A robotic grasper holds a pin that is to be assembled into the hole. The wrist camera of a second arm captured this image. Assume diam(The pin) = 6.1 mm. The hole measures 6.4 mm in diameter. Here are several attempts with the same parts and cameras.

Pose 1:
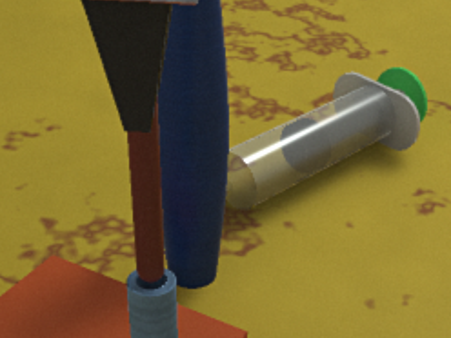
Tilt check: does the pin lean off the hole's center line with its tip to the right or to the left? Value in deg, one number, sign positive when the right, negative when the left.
0
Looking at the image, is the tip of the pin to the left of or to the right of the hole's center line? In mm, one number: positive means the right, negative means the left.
0.0
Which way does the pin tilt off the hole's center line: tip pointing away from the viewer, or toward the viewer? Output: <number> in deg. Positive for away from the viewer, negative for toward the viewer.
0
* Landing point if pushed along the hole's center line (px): [151, 279]

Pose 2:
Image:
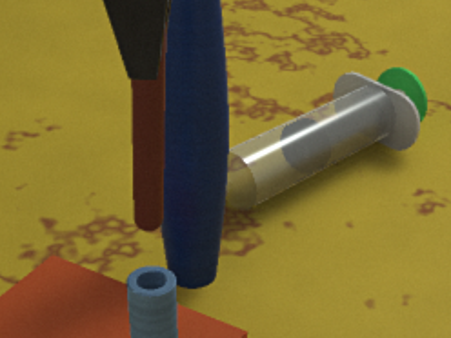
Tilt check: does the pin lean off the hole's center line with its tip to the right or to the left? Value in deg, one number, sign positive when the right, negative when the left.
-2
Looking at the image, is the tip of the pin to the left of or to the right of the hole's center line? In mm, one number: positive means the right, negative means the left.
0.0
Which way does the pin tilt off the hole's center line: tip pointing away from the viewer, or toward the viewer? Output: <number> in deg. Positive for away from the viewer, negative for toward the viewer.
7
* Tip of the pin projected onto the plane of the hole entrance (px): [151, 279]

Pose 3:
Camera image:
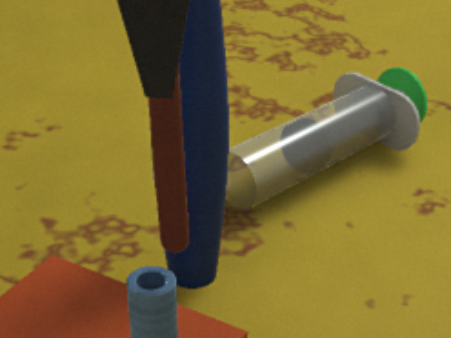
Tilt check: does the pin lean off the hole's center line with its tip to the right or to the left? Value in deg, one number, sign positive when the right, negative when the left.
2
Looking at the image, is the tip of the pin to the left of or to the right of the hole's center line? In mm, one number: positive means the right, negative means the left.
5.5
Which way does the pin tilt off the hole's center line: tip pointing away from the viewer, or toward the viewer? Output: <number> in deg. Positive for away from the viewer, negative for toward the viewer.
2
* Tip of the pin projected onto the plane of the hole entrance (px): [176, 280]
